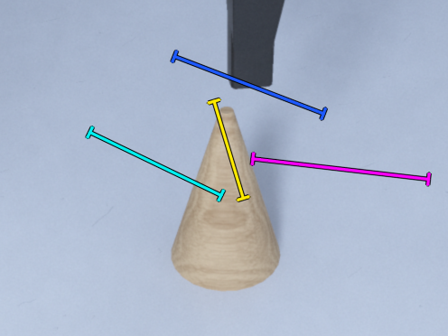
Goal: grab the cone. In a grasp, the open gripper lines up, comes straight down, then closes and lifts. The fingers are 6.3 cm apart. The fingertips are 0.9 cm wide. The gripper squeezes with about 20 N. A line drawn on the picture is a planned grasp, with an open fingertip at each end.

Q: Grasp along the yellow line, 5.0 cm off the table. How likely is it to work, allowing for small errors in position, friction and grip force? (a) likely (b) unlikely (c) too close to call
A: a
